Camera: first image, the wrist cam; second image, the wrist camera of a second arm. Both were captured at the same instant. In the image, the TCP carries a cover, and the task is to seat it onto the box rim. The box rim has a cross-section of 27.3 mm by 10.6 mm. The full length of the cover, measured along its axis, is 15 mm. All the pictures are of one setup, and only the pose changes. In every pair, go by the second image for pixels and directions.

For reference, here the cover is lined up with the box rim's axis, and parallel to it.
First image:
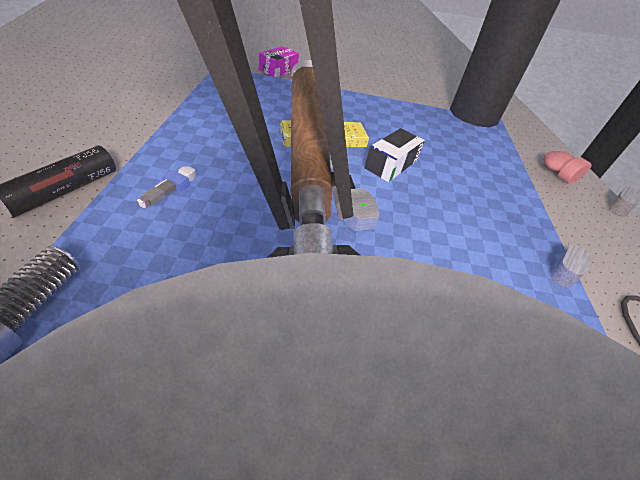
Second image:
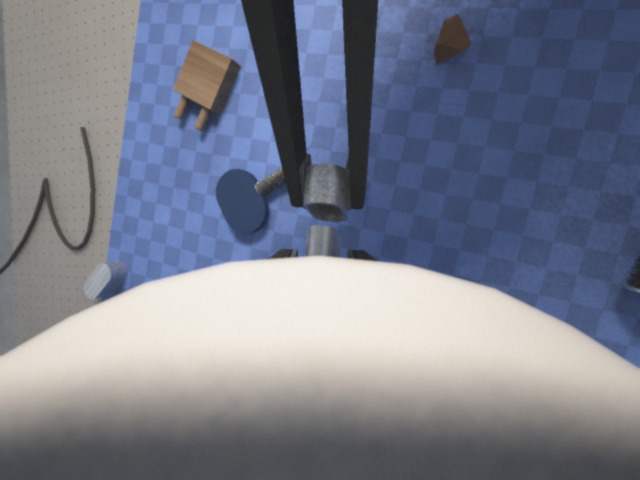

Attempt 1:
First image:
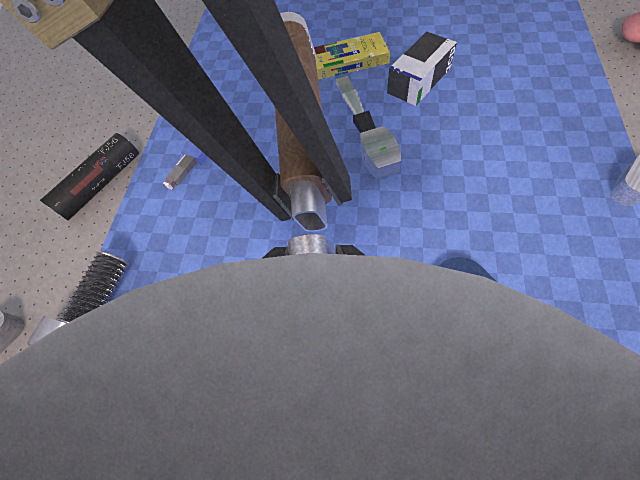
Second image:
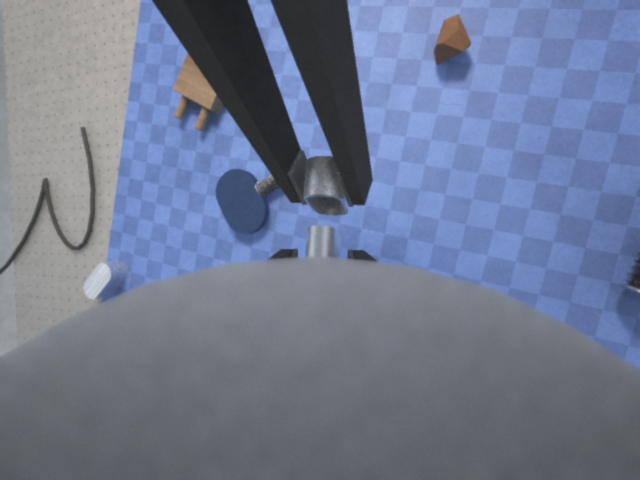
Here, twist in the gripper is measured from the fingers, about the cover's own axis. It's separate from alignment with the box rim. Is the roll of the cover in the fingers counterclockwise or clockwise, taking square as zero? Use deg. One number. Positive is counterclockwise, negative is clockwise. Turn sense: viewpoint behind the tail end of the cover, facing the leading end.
13
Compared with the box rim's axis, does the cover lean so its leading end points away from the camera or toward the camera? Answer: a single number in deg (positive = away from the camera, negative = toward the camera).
0
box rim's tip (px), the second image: (325, 232)
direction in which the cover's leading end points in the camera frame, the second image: [-0.07, 0.99, -0.15]
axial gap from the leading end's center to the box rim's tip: 10 mm

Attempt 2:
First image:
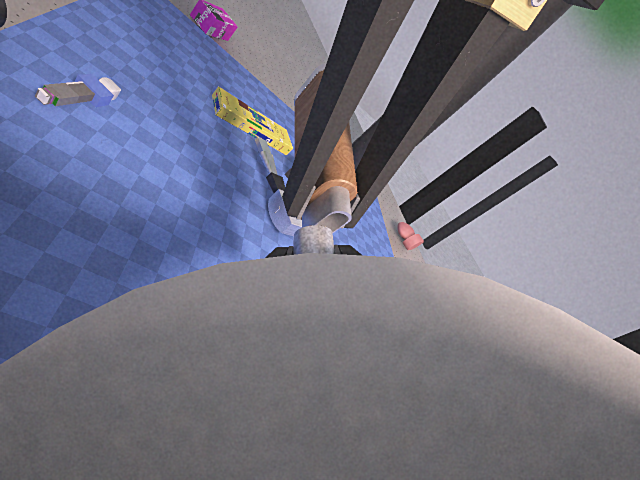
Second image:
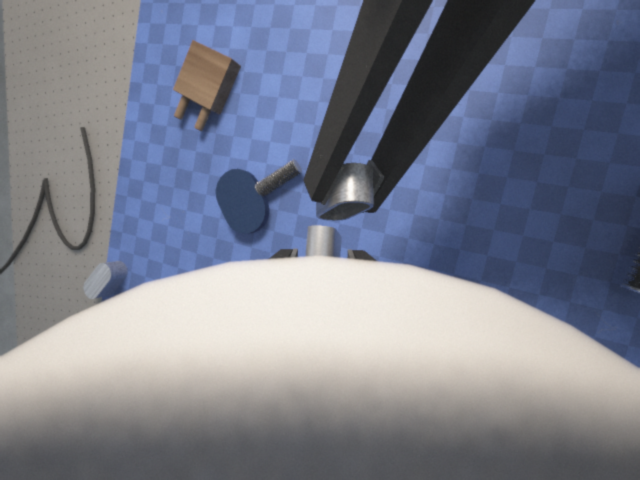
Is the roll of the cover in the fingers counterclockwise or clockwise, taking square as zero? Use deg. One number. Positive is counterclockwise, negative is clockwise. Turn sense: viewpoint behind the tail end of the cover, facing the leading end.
-5
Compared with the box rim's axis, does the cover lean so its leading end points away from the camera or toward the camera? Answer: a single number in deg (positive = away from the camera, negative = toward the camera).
-2
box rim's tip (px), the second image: (325, 232)
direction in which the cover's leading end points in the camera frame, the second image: [-0.01, 0.98, -0.18]
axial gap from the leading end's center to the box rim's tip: 9 mm

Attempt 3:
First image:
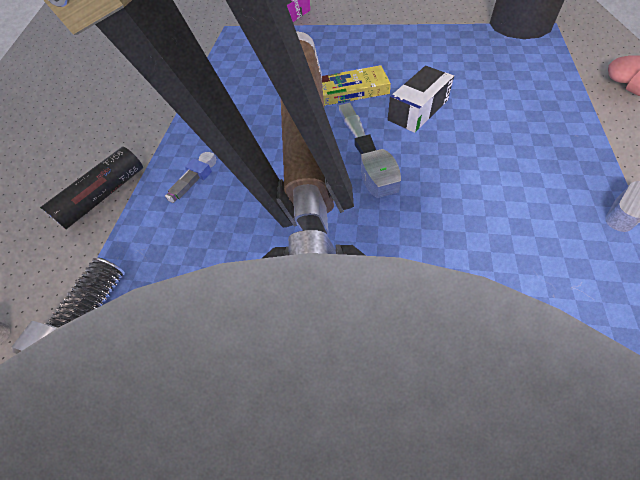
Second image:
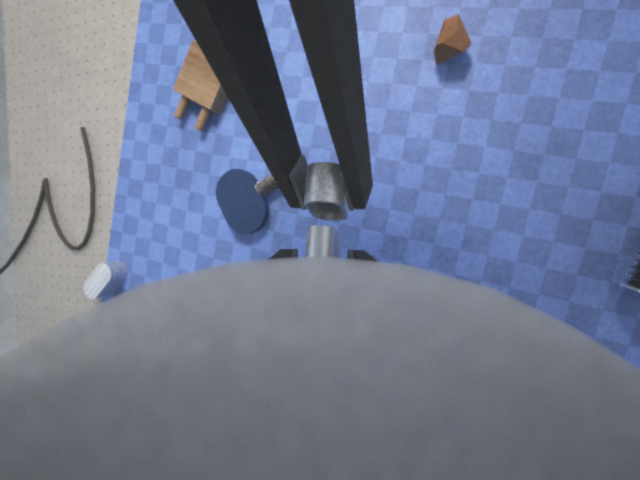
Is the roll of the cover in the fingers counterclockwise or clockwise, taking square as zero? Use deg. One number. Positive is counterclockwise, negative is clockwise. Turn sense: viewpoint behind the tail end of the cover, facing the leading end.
14
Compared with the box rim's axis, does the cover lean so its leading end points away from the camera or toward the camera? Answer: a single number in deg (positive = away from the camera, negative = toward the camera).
0
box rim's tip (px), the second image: (325, 232)
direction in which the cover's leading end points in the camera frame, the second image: [-0.08, 0.99, -0.15]
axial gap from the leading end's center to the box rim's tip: 8 mm

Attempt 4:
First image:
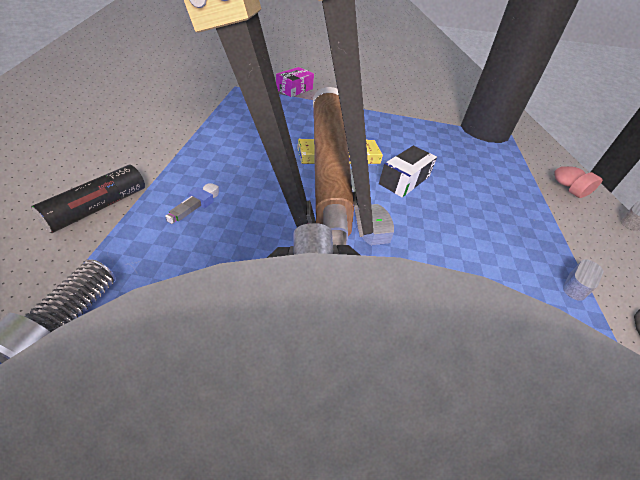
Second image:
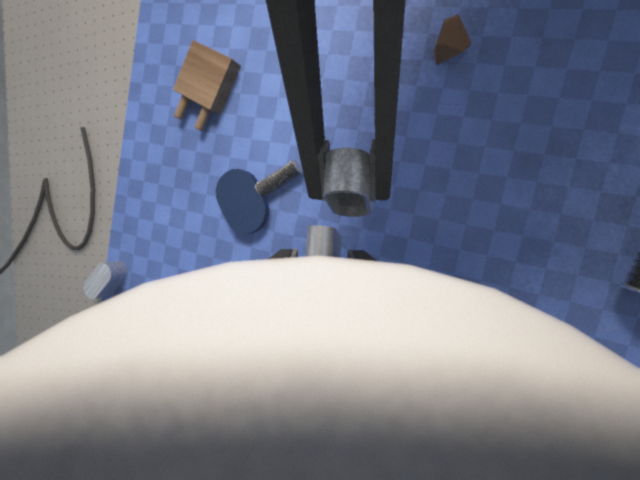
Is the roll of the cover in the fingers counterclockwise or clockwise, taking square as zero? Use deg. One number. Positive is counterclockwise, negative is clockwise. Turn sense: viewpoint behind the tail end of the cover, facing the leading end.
0
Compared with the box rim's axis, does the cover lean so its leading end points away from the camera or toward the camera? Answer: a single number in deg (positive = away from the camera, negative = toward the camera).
-2
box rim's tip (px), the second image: (325, 232)
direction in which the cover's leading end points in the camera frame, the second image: [-0.07, 0.98, -0.18]
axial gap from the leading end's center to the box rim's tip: 8 mm
